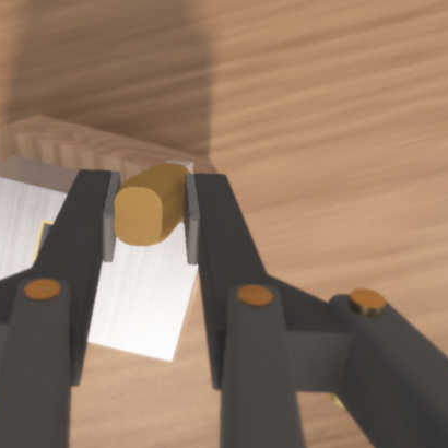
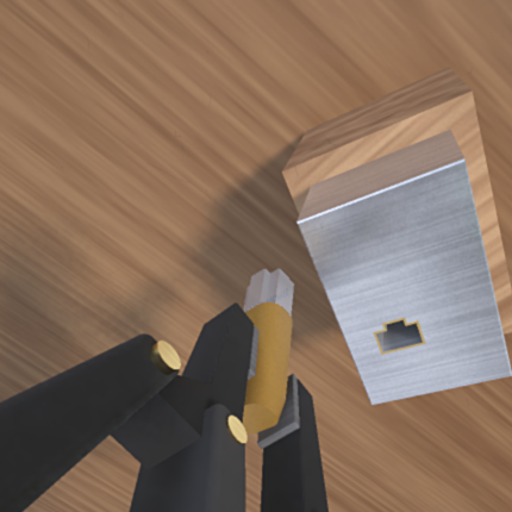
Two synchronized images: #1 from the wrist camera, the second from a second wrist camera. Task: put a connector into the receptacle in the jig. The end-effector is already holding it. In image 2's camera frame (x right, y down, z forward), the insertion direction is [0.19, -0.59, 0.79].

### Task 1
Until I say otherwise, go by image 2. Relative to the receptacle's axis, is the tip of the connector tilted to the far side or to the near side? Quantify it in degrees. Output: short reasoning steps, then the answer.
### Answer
Tip at [270, 284]
30 mm back along its center line: [259, 362]
If it were straight, that would be at [247, 341]
The difference has a component of 20.1 px to the far side
At about 3.41 px/mm, that's 20.1 / 3.41 = 5.9 mm
Its rear end leans asin(5.9 / 30) = 11° that way, so its tip points to the near side
So: 11° to the near side
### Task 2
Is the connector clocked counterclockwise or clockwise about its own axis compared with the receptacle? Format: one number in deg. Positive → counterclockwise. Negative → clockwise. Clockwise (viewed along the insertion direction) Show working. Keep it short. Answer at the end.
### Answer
Across its tip, its midline runs from [255, 293] to [287, 275]
Matched to the receptacle, that would run from [252, 290] to [289, 278]
So it's rolled about 13° counterclockwise
So: +13
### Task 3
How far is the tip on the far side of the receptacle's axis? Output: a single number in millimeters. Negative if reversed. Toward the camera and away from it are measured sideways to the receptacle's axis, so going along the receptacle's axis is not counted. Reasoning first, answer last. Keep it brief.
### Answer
Image 2: tip at [270, 284], receptacle at [399, 338]
Image 1: tip at [180, 182], receptacle at [51, 244]
Let g be the gap along the axis, d the offset away from image 2's camera, and s the offset to the right in image 2
s ≈ -39.2 mm
In image 2 it looks -17.0 mm out along the axis: 0.53 g + 0.82 d + 0.2 s = -17.0
In image 1 it looks 21.1 mm across the axis (right is positive): -0.98 d - 0.17 s = 21.1
Solving: g = 5.5 mm, d = -14.7 mm
So: -14.7
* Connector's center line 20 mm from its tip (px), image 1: [166, 193]
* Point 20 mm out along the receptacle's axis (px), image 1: [36, 269]
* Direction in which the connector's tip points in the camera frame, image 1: [0.20, -0.16, 0.97]
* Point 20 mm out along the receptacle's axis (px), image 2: [400, 377]
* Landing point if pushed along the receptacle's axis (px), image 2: [273, 276]
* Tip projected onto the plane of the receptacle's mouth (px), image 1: [179, 178]
